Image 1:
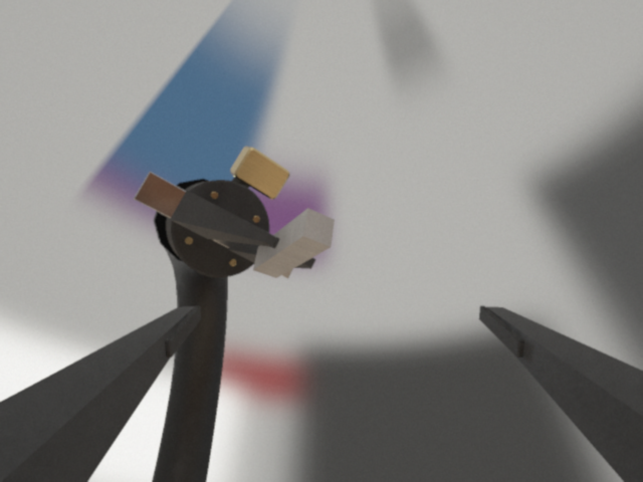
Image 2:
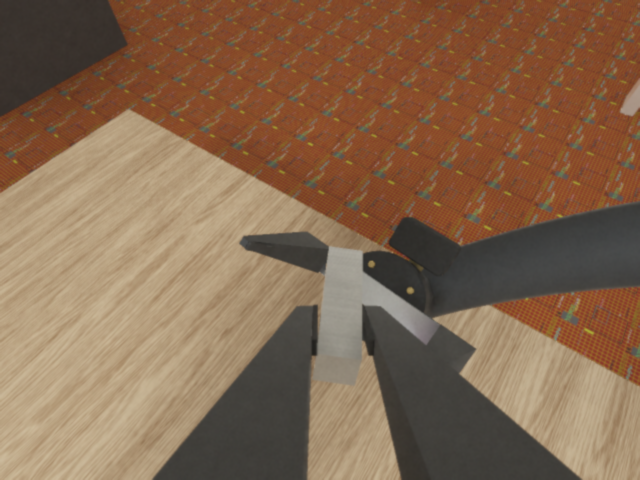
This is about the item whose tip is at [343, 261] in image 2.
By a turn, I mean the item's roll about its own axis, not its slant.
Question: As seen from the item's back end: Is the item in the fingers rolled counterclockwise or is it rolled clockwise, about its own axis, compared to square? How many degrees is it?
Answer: clockwise, 6 degrees
